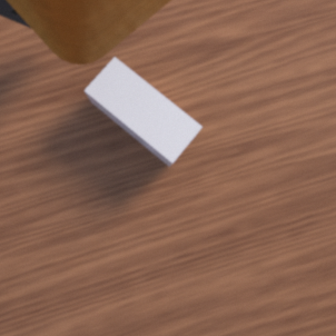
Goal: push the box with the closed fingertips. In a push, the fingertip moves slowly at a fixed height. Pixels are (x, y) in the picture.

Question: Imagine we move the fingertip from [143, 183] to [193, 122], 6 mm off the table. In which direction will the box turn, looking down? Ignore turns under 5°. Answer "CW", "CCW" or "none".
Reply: CCW
